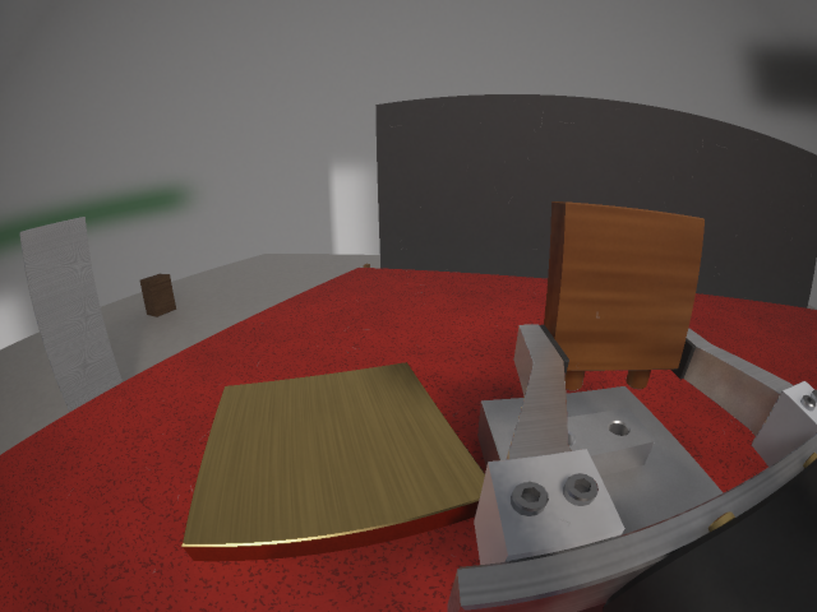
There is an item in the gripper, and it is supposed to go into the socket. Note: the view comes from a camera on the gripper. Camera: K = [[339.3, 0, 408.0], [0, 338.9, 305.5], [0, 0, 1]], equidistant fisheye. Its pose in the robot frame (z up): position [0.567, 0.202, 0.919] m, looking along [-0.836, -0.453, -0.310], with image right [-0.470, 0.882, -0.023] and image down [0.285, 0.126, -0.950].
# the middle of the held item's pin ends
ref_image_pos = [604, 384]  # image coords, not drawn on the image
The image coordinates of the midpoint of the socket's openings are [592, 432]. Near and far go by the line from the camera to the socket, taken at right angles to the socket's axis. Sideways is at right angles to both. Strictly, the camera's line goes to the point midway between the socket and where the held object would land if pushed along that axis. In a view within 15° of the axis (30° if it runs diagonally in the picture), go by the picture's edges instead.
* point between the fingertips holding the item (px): [603, 338]
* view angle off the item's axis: 62°
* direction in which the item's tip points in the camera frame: [0.03, 0.95, 0.31]
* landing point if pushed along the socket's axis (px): [588, 438]

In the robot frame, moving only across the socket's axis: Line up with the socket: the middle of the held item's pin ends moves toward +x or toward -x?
-x

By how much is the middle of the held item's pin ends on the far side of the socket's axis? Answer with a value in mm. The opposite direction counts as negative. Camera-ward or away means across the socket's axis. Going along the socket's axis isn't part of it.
-3.9

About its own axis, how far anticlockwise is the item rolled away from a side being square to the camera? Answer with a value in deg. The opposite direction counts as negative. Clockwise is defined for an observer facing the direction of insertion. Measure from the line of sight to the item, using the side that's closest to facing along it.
26

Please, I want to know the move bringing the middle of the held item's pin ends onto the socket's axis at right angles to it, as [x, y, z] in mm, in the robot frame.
[-3.7, 1.4, 0.0]

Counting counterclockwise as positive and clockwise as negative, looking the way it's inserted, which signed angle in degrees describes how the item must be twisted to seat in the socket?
11°

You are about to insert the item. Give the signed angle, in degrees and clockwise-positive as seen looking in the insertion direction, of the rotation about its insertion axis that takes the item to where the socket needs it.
-11°

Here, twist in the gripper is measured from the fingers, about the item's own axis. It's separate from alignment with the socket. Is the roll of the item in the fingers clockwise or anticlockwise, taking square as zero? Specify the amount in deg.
11° clockwise

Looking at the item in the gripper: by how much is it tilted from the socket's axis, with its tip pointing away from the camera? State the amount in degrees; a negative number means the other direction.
0
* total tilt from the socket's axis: 0°
